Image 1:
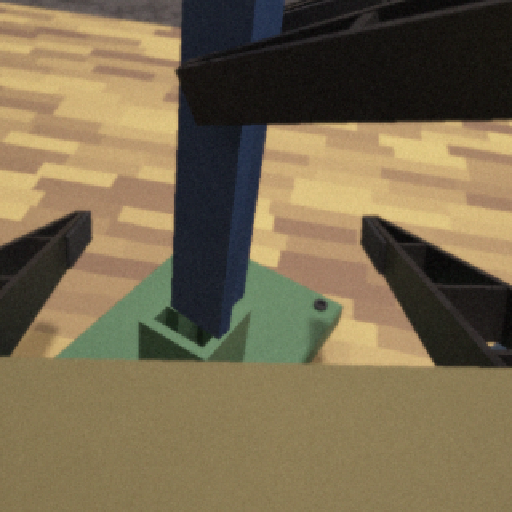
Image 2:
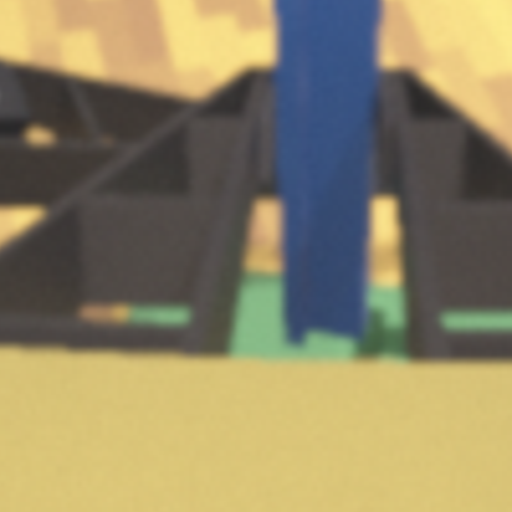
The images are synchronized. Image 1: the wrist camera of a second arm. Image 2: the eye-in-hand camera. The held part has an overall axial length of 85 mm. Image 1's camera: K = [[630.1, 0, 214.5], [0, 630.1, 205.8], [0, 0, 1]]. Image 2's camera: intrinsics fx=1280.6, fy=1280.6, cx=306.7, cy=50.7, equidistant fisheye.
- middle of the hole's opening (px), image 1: (195, 314)
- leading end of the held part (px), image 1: (214, 305)
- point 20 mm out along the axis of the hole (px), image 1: (200, 248)
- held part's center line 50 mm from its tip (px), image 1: (238, 62)
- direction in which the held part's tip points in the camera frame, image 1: [-0.07, 0.79, 0.61]
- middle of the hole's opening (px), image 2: (392, 340)
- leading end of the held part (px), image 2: (328, 322)
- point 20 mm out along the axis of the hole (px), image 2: (398, 270)
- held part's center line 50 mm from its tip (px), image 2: (331, 97)
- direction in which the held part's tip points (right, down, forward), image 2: [0.01, 0.74, 0.67]
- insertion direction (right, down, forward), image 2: [0.01, 0.74, 0.67]
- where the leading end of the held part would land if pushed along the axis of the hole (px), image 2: (328, 383)
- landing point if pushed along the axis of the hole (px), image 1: (208, 366)
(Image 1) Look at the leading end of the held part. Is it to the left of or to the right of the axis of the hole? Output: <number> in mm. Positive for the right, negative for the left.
+3.7
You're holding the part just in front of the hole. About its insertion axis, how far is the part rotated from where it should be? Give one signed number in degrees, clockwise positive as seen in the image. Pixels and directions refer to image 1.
+5.6°
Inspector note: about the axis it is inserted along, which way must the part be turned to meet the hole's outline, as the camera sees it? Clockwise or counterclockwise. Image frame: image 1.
counterclockwise
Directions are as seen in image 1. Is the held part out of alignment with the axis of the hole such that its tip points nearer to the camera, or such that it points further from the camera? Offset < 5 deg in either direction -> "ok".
ok
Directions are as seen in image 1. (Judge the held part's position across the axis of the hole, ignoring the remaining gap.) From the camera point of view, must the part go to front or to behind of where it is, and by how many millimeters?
To behind, 13.9 mm
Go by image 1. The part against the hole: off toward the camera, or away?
toward the camera
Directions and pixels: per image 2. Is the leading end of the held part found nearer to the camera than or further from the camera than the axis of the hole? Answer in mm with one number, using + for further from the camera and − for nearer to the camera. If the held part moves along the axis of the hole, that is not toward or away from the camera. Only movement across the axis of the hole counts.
-9.5
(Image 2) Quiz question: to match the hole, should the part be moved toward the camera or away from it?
Away from it
